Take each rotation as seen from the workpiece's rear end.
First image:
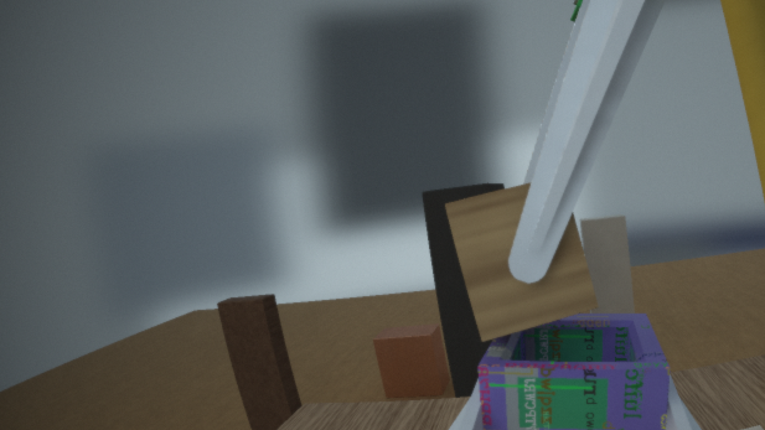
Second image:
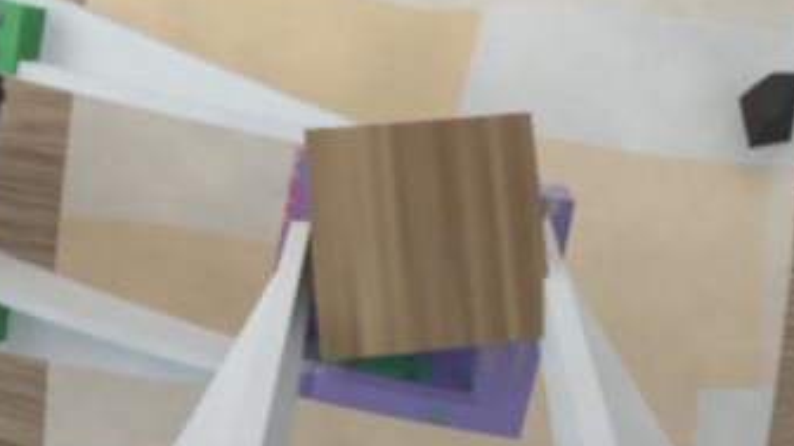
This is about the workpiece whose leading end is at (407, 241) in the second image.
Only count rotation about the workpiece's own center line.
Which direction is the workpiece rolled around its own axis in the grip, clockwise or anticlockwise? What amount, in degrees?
Anticlockwise, 5°
